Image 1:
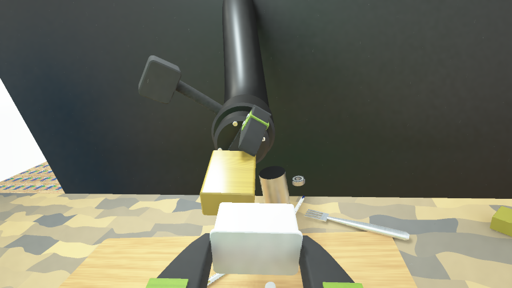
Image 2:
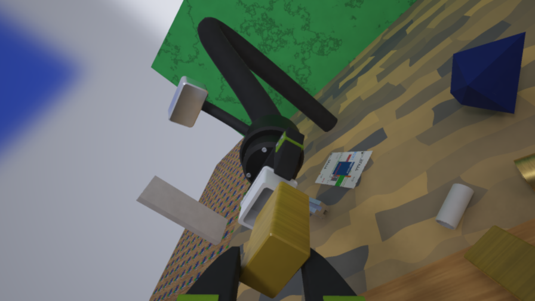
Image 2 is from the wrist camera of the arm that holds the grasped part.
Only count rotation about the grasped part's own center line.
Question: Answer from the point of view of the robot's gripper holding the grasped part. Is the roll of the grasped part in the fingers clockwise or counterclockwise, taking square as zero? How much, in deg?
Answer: clockwise, 29 deg
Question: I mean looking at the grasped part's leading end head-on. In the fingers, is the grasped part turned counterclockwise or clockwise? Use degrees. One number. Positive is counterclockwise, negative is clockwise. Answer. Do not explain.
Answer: +29
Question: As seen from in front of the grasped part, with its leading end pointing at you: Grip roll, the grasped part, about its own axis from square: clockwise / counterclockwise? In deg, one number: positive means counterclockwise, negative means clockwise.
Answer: +29
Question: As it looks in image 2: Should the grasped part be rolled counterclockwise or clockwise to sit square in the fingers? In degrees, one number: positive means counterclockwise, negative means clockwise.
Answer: +29
